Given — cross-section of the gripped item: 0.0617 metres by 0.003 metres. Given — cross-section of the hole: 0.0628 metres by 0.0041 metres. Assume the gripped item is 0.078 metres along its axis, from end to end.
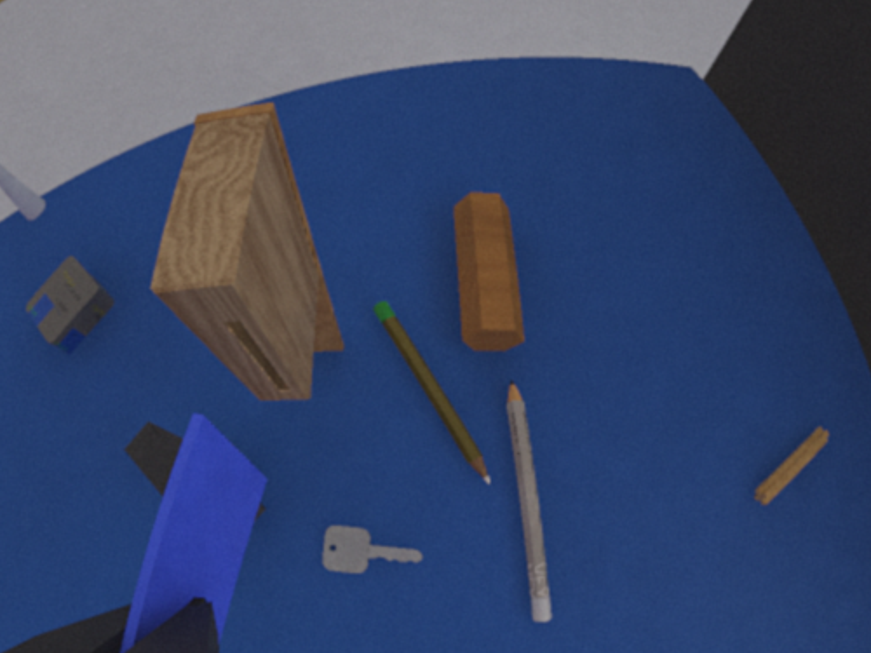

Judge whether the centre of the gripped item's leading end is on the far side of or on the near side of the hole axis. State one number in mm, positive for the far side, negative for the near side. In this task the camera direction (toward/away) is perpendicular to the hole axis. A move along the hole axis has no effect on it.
-5.5
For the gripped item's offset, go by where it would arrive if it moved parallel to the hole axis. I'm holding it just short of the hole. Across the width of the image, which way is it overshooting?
To the left.
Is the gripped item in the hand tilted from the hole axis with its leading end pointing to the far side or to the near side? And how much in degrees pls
far side, 2 deg
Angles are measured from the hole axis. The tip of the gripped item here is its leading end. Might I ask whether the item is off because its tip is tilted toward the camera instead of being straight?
No
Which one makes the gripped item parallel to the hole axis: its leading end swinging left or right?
left
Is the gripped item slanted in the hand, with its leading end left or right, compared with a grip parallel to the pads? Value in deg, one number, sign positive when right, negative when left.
+14
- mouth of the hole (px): x=262, y=362
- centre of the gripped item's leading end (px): x=236, y=451
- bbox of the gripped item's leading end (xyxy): [193, 412, 267, 478]
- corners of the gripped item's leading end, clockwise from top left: x=193, y=412, x=203, y=415, x=267, y=478, x=259, y=476
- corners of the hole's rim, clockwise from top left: x=224, y=322, x=238, y=321, x=289, y=390, x=279, y=391
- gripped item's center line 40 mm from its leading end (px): x=196, y=581
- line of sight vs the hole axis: 70 deg
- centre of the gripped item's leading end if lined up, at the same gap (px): x=256, y=455
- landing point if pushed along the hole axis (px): x=244, y=355
